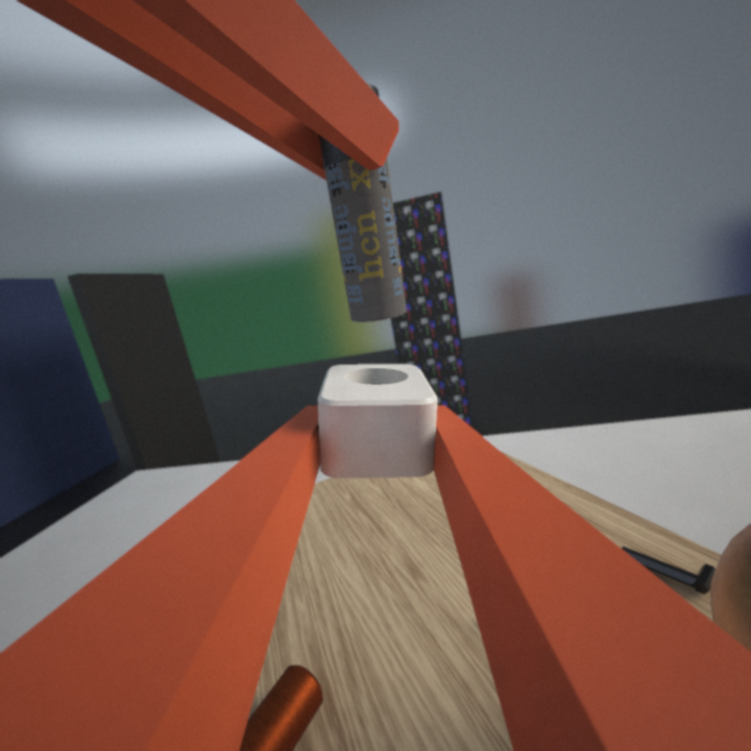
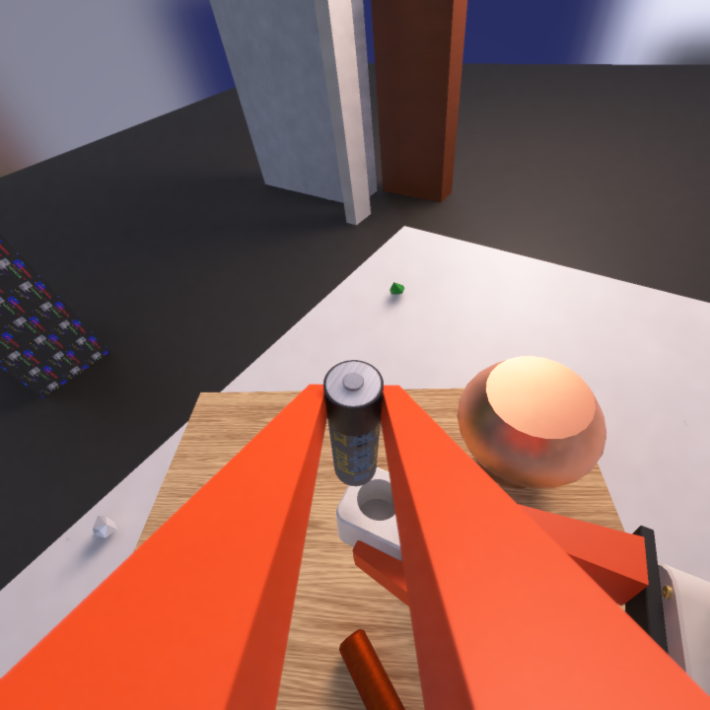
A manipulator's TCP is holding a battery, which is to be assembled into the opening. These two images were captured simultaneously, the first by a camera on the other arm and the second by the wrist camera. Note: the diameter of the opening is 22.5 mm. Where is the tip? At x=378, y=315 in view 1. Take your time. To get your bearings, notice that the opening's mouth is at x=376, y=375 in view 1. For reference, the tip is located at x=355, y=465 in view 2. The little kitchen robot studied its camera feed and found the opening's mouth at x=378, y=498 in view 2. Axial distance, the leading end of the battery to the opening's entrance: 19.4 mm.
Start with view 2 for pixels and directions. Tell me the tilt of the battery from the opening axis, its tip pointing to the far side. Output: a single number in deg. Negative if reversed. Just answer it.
10

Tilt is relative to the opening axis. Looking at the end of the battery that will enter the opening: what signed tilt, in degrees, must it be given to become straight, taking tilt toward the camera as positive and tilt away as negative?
10°

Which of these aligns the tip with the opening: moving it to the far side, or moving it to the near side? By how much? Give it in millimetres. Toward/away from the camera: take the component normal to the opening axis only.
6.5 mm to the near side

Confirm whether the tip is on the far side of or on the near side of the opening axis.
Far side
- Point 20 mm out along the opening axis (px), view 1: x=376, y=318
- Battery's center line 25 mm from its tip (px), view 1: x=368, y=246
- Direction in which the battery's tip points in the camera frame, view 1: [0.15, 0.93, 0.33]
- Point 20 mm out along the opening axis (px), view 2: x=380, y=477
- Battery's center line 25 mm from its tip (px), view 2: x=354, y=442
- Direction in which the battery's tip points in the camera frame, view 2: [0.01, 0.65, 0.76]
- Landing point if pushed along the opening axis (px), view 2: x=355, y=486
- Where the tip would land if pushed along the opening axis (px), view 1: x=378, y=366
